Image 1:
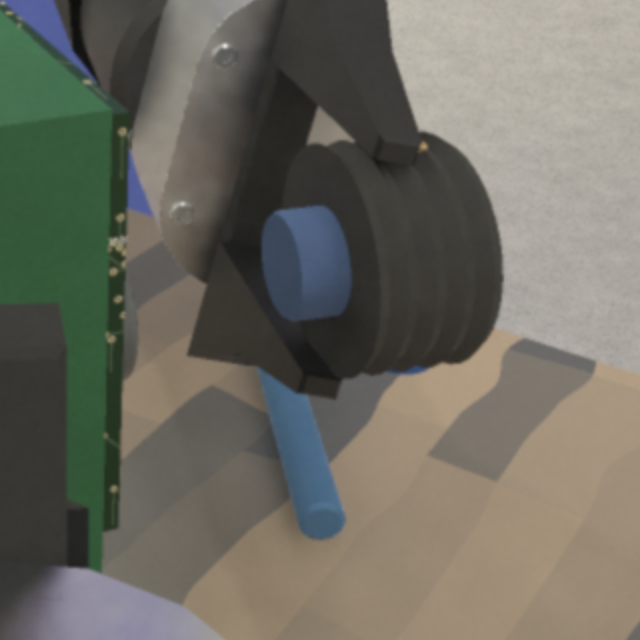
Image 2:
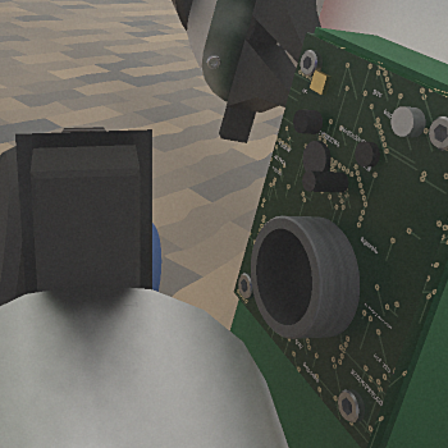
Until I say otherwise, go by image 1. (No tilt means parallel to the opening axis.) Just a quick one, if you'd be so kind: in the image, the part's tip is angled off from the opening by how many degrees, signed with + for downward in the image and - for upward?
-3°
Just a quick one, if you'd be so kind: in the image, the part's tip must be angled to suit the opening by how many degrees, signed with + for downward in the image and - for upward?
+3°
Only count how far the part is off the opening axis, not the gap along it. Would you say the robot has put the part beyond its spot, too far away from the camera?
No
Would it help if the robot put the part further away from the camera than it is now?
Yes
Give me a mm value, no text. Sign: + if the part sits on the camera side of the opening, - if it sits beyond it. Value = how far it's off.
1
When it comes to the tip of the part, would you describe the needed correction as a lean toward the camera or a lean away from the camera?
Toward
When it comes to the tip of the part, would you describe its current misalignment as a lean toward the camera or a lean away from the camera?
Away
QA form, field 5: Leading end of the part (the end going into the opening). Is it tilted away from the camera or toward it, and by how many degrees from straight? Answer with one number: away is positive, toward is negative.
7°
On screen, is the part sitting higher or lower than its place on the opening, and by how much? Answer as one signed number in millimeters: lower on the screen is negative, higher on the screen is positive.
+1 mm
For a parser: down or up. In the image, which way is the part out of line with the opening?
up
